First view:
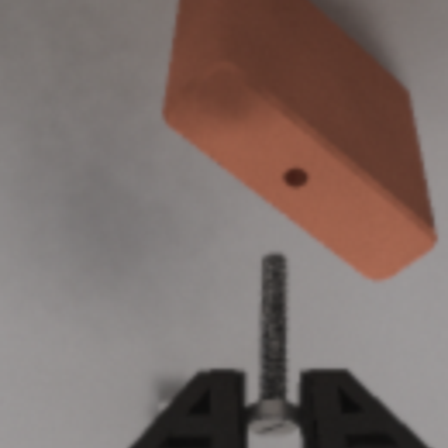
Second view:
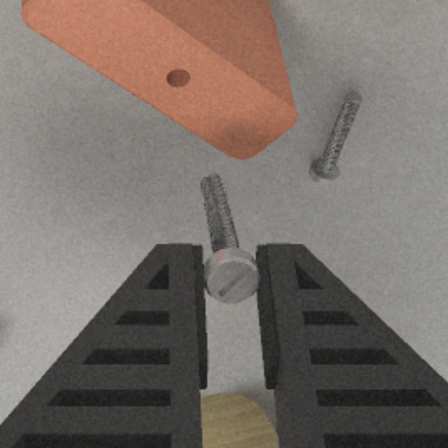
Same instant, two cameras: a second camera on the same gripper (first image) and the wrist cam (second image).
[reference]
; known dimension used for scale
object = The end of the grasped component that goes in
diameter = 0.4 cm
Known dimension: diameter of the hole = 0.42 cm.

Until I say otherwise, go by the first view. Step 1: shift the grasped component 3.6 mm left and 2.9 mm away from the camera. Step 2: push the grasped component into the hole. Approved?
No. That move goes the wrong way. Swing the grasped component's rear end 17 degrees towards the camera, pivoting on its tip. Move the grasped component 3.6 mm right and 2.9 mm away from the camera. Then guide it straight in.
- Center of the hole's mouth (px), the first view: (295, 177)
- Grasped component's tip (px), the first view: (274, 258)
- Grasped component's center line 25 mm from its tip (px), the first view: (272, 414)
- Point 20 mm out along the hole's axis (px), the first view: (298, 258)
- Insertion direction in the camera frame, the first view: [0.06, -0.62, 0.78]
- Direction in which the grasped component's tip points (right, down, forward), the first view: [0.05, -0.82, 0.57]
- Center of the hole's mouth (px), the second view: (178, 78)
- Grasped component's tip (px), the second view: (212, 183)
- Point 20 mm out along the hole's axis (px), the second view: (187, 158)
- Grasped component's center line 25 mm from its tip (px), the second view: (230, 273)
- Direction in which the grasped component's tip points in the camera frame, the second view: [-0.05, -0.38, 0.93]
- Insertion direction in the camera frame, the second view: [-0.06, -0.63, 0.78]
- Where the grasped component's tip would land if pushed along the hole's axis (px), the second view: (199, 88)
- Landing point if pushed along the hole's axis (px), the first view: (274, 164)
